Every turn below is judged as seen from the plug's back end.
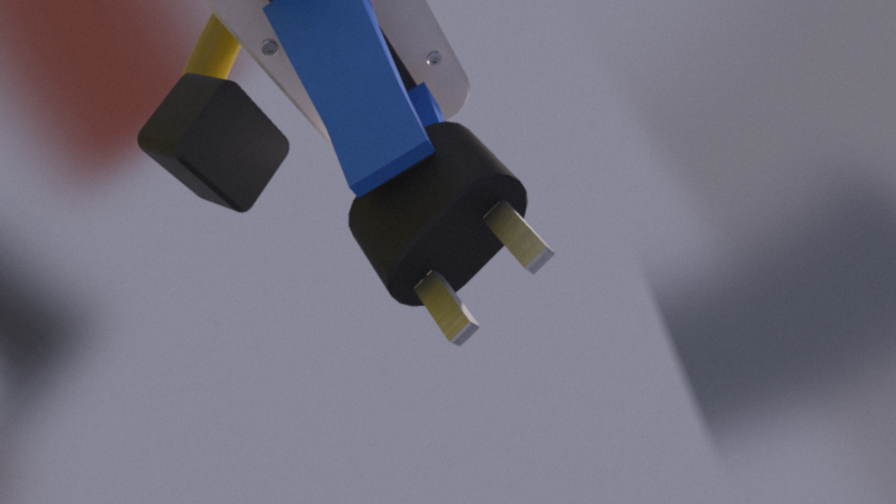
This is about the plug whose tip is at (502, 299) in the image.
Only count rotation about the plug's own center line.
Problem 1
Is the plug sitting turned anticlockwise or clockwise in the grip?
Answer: clockwise
